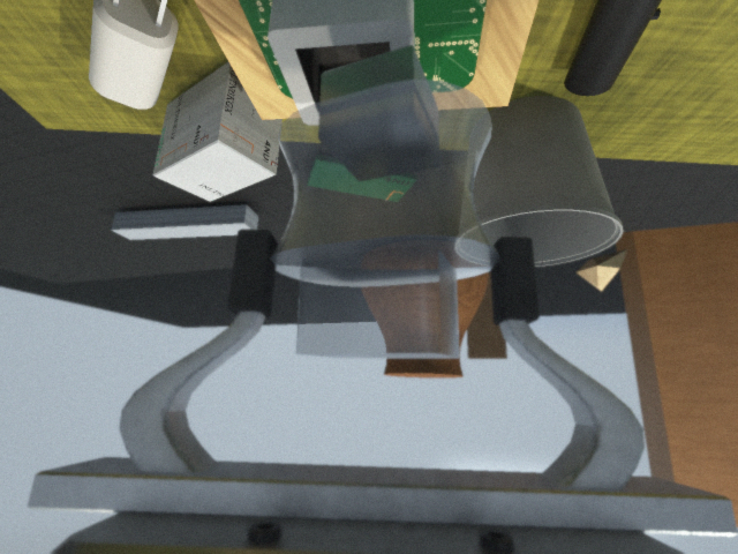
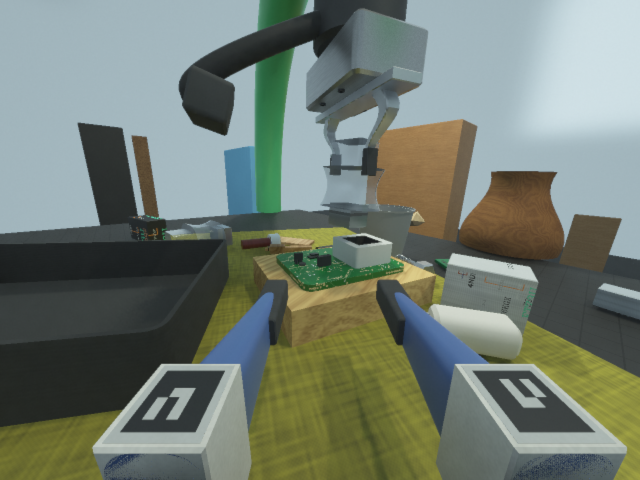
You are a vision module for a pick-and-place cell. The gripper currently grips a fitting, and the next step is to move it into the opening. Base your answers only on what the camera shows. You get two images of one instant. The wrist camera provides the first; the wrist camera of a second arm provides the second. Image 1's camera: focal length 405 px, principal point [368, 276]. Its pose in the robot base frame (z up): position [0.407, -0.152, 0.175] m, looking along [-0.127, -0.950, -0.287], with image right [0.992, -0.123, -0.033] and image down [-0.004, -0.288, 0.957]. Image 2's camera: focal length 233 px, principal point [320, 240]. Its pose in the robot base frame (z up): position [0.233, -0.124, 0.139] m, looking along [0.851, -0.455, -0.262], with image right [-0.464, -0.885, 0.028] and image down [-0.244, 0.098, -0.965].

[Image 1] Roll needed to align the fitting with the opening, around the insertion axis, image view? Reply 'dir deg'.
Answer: cw 16
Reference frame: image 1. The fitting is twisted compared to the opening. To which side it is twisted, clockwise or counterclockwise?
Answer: Counterclockwise
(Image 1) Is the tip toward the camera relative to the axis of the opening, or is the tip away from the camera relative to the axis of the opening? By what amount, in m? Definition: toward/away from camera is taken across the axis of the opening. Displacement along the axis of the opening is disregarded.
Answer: toward, 0.010 m
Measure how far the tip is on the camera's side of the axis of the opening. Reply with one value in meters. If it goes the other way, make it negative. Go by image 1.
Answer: 0.010
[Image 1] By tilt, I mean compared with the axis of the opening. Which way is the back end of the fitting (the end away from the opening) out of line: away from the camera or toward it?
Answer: Away from the camera
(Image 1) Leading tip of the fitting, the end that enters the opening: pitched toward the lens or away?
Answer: Toward the lens
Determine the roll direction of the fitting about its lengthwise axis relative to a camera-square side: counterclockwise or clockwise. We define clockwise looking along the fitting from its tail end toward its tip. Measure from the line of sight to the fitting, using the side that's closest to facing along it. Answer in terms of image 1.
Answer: counterclockwise
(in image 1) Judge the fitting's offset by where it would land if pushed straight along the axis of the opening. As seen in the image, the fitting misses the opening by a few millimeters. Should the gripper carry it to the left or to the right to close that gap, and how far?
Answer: To the left, 9 mm
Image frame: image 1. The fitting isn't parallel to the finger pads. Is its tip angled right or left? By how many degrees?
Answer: left, 1 deg
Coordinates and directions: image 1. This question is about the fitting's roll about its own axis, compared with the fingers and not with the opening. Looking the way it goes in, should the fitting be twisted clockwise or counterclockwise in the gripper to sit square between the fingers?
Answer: It should be twisted clockwise in the gripper.
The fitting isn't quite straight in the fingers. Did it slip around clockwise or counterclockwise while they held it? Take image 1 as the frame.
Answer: It slipped around counterclockwise, 23 degrees.
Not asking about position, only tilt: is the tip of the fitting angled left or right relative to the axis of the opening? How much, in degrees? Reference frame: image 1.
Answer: left, 1 deg
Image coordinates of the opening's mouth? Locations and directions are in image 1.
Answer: [349, 81]
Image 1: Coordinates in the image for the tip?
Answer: [383, 88]
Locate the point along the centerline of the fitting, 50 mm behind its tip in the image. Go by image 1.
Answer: [381, 275]
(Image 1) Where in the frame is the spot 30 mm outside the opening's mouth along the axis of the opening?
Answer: [344, 172]
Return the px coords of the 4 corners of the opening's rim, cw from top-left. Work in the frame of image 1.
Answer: [294, 48], [389, 41], [395, 108], [317, 112]
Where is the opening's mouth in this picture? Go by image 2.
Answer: [361, 239]
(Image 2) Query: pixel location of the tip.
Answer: [347, 225]
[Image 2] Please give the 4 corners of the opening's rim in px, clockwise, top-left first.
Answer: [341, 237], [364, 235], [383, 242], [358, 245]
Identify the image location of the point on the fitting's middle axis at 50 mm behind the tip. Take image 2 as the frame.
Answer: [353, 165]
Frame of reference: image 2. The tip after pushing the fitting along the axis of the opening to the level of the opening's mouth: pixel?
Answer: [346, 237]
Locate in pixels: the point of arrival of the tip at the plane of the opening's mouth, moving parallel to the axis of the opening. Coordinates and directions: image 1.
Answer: [384, 54]
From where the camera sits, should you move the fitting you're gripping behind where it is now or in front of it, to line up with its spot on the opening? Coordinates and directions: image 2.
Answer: In front
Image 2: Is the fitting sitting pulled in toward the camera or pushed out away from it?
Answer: Pushed out away from the camera, 4 mm.
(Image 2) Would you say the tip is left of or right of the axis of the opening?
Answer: left
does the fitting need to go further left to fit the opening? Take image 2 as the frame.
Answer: no
